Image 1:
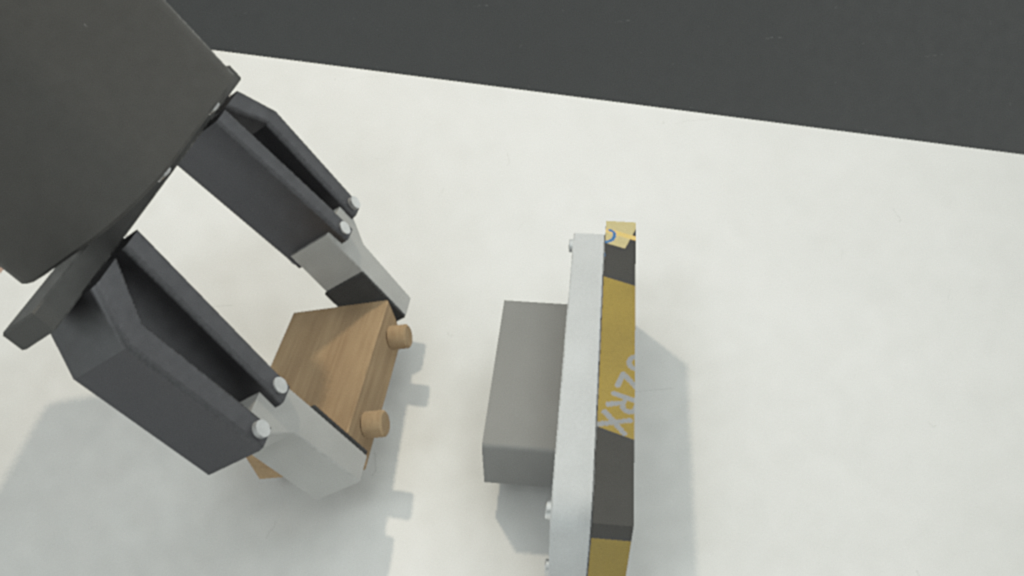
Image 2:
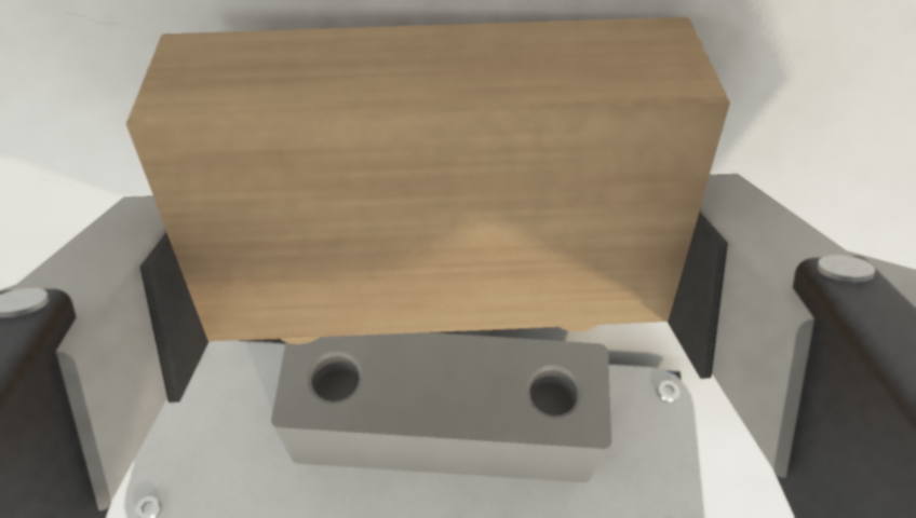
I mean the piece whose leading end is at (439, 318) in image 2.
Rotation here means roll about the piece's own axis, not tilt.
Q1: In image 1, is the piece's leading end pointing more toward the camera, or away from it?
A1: toward

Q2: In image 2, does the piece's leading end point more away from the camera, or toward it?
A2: away
